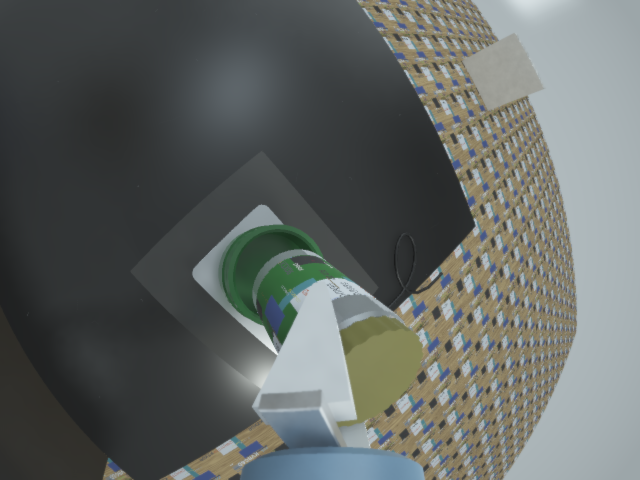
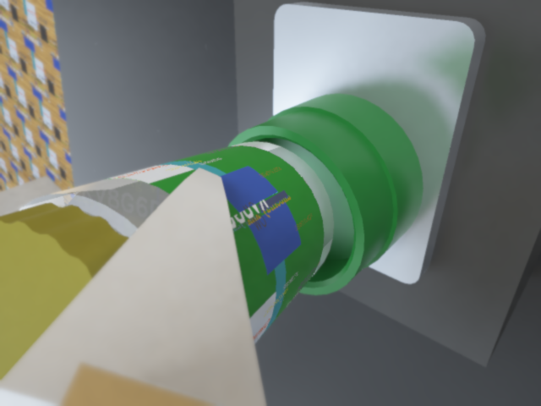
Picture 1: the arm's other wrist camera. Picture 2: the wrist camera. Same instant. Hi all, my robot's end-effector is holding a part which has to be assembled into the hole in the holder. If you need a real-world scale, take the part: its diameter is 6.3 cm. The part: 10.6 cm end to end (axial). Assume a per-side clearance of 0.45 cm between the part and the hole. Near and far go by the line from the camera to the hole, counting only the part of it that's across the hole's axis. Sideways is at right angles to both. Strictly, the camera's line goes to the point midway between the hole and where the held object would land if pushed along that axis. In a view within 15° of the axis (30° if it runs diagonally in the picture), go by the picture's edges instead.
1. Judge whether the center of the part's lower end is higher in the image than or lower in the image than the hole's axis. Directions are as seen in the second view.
higher
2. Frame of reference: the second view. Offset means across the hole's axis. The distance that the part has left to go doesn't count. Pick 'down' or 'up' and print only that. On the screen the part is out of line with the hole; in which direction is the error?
up
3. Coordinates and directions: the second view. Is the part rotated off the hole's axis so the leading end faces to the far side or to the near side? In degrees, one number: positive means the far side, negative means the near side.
+19
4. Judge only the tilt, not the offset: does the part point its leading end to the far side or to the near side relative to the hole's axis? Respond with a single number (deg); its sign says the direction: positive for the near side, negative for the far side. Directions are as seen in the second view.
-19
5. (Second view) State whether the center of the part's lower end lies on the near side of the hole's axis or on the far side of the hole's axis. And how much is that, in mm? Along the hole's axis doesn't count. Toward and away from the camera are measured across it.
near side, 8 mm
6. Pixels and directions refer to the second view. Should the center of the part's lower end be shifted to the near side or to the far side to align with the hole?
far side
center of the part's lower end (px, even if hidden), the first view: (293, 288)
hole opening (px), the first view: (280, 276)
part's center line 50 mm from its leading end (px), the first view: (321, 323)
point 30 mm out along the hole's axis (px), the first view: (293, 279)
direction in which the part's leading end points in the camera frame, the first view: [-0.42, -0.27, 0.87]
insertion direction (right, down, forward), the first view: [-0.45, 0.06, 0.89]
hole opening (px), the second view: (282, 215)
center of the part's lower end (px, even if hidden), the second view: (262, 216)
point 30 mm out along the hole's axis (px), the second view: (237, 244)
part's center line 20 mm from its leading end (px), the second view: (239, 231)
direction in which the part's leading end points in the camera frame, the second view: [0.42, -0.25, 0.87]
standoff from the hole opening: 17 mm
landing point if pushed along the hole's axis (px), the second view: (288, 200)
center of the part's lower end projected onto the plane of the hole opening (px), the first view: (285, 286)
